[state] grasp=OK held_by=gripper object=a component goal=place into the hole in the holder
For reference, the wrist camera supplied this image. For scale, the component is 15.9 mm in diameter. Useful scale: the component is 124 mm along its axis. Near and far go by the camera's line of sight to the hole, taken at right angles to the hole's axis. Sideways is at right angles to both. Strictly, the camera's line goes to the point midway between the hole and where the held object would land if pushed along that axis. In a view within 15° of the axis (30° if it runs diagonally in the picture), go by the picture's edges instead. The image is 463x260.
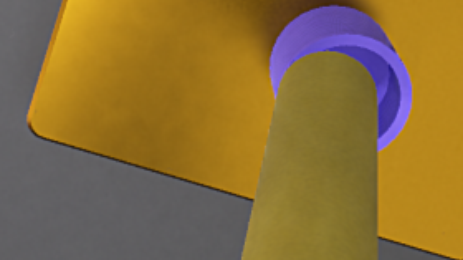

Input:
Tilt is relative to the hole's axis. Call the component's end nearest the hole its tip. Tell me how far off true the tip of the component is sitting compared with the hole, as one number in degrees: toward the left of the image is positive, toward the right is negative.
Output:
-9°
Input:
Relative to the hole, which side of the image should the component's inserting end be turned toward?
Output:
Left
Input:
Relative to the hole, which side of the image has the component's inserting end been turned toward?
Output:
Right
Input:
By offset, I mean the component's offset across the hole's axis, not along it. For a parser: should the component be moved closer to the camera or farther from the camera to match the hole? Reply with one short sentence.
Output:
It should be moved farther from the camera.
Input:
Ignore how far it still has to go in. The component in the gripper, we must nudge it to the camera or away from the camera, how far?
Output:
Away from the camera, 2.2 mm.
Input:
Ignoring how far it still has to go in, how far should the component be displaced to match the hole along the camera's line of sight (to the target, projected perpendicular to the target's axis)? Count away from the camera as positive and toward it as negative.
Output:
+2.2 mm
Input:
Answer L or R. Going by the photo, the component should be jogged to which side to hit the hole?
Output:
R
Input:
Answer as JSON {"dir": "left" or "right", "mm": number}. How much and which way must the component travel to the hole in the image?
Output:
{"dir": "right", "mm": 2.6}
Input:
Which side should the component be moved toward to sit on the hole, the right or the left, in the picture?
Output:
right
